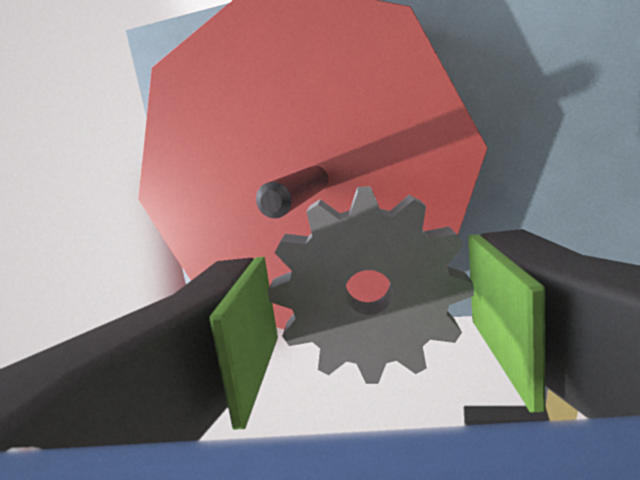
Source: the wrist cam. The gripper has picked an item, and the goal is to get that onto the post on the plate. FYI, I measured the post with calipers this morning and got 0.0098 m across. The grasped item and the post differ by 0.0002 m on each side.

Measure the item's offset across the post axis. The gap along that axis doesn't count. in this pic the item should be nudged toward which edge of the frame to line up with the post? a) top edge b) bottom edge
a
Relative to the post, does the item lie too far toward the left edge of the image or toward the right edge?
It lies too far toward the right edge.
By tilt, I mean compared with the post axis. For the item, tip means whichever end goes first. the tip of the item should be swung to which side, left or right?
right
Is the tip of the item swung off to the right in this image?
No.
